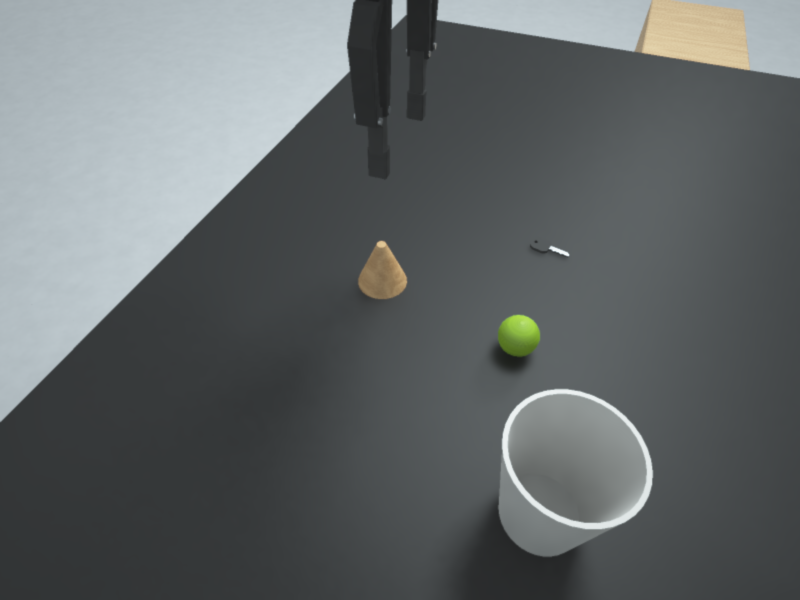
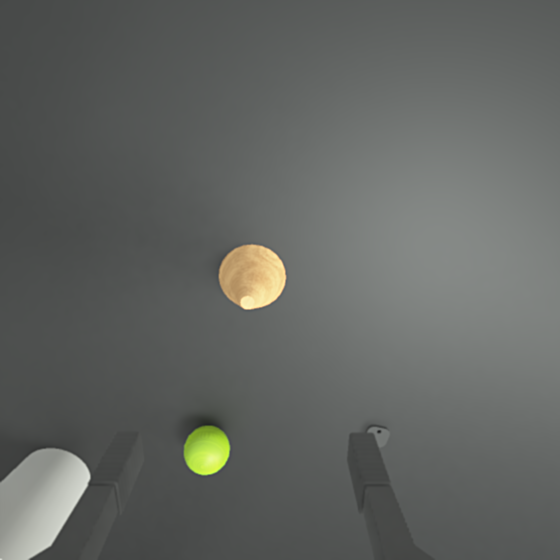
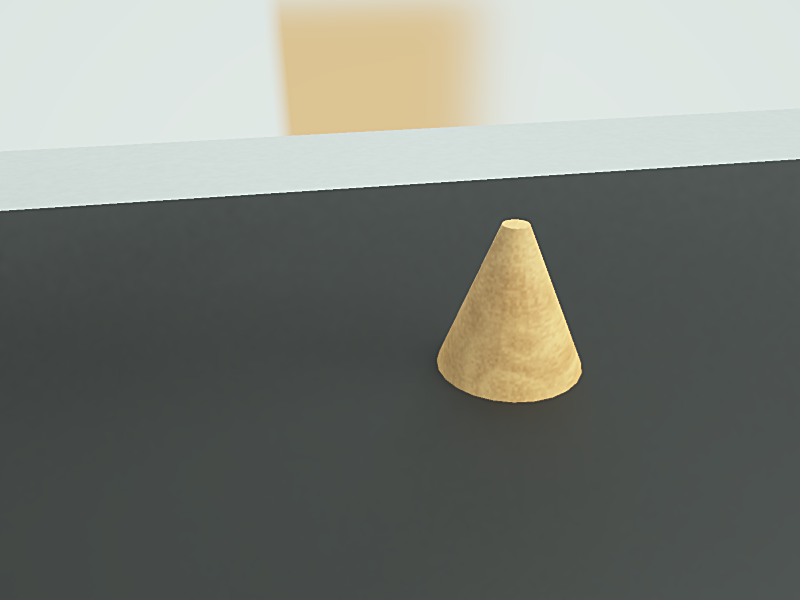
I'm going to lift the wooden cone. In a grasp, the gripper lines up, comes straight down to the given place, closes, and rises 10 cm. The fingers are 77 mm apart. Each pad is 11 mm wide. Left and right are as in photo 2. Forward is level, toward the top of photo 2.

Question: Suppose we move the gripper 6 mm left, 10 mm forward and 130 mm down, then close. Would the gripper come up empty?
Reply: No

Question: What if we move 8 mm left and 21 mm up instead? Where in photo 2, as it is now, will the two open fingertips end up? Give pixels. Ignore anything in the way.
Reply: [97, 494] and [335, 495]

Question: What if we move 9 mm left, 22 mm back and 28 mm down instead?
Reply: [149, 441] and [316, 442]

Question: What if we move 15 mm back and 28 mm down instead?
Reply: [166, 427] and [335, 428]

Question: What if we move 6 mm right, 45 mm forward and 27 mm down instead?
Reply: [167, 308] and [358, 310]
